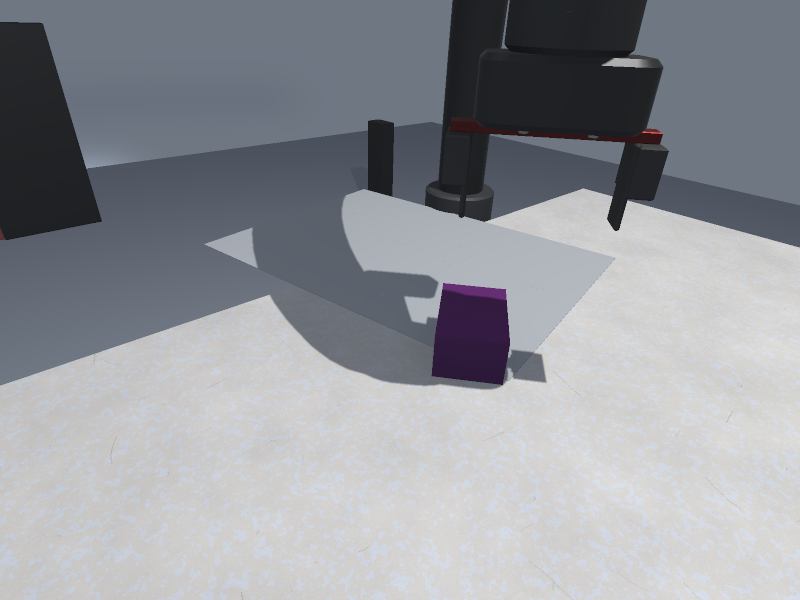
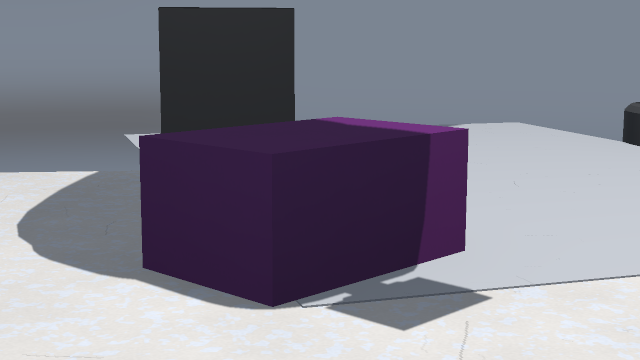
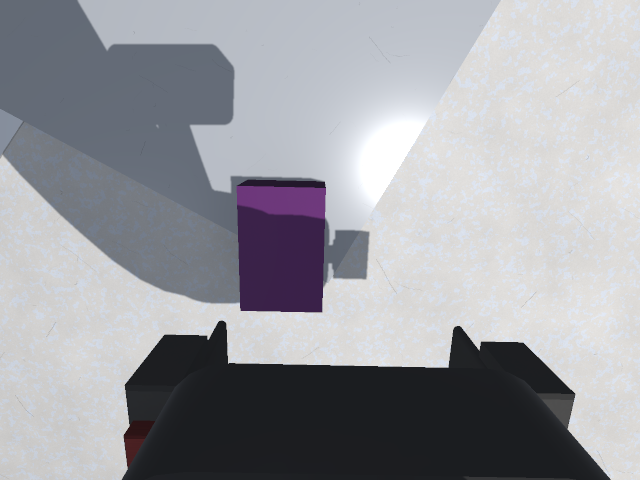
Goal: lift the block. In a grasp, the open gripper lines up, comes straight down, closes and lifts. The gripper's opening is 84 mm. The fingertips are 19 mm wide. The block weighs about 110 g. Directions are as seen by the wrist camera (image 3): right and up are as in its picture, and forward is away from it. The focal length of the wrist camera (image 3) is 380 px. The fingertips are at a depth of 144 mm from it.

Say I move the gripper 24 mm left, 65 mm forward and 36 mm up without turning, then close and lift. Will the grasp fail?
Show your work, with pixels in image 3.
Open fingertips: (212, 244) and (365, 248)
Their height above the table: 36 mm
Way in: clear.
Between the pads: nothing. They close 3 mm short of it.
Answer: Yes

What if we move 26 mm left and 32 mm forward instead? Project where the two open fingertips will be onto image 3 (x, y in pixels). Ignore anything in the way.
(188, 323) and (370, 328)

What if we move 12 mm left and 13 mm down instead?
(196, 376) and (419, 380)
